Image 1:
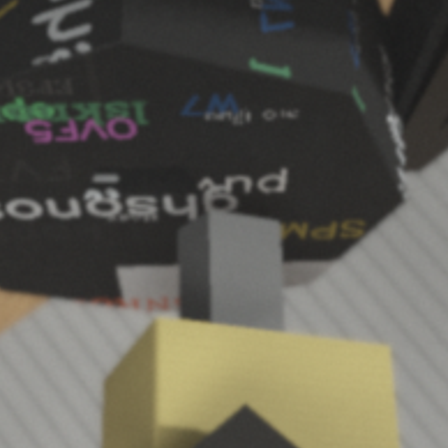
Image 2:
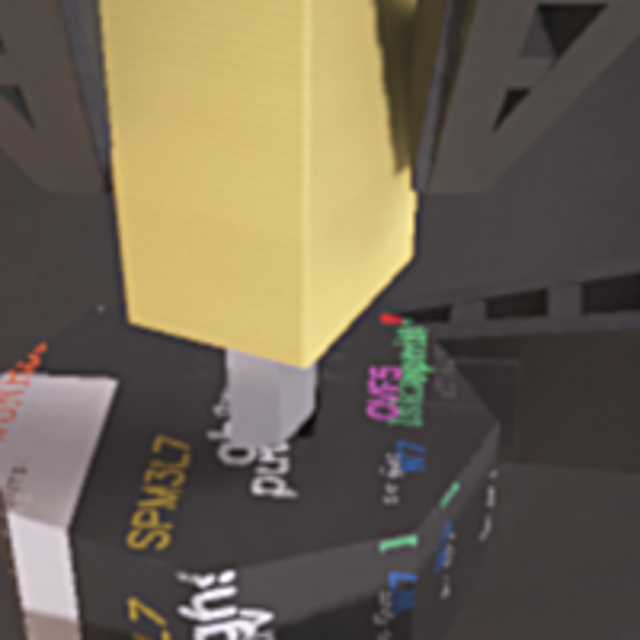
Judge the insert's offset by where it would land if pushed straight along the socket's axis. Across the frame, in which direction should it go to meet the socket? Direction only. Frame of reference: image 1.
left
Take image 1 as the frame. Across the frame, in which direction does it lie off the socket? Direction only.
right
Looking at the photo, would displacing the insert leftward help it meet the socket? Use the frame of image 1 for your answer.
Yes
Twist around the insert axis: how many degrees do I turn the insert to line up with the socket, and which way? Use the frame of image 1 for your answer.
21.4°, counterclockwise
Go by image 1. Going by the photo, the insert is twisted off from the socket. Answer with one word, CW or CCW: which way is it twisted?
CW
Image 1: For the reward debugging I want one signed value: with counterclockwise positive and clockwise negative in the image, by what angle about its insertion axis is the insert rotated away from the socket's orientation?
-21.4°
